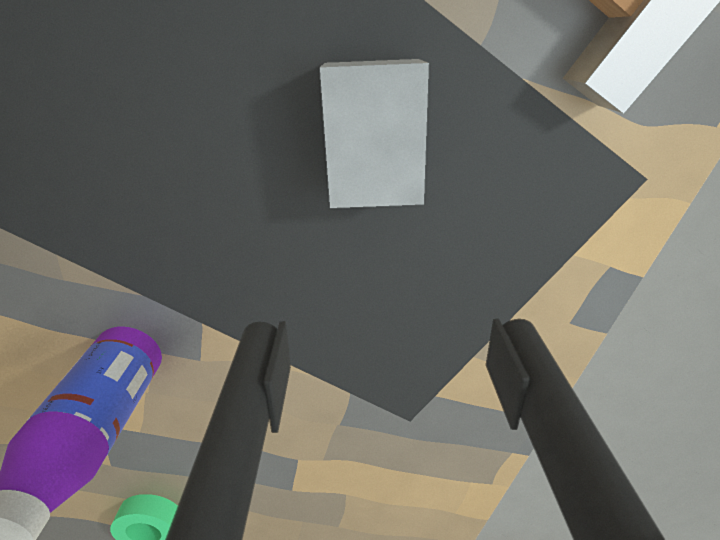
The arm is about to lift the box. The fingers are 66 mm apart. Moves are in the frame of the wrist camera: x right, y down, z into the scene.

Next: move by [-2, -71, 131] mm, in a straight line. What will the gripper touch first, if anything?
The table
